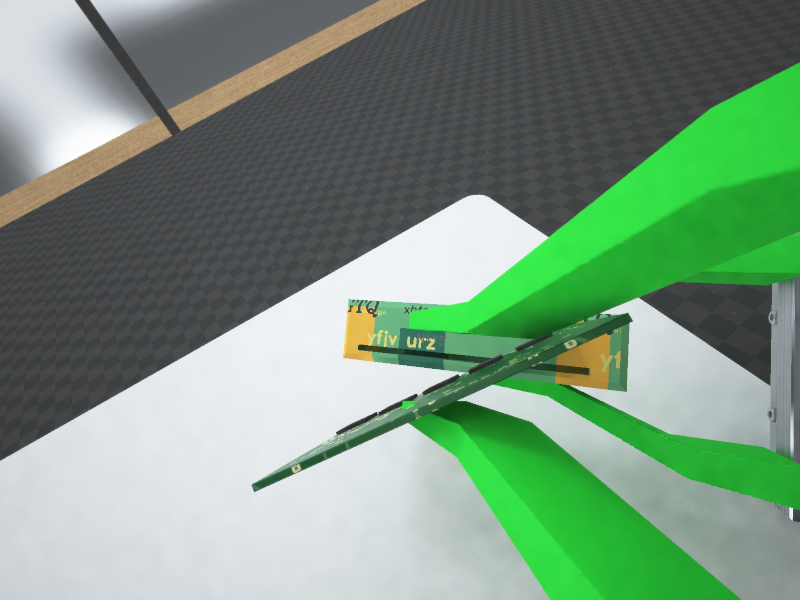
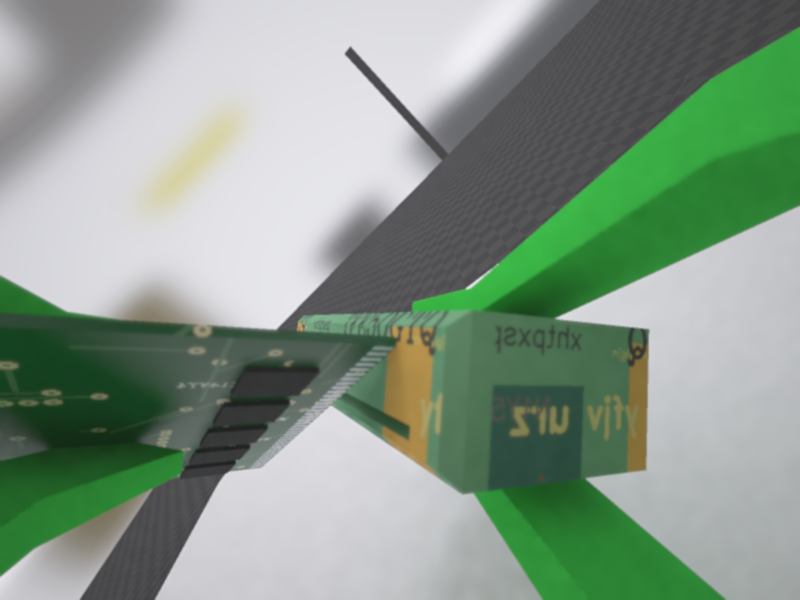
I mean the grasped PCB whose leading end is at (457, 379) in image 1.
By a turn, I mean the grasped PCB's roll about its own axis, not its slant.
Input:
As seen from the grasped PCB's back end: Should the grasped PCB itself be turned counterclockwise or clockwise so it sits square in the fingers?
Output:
clockwise
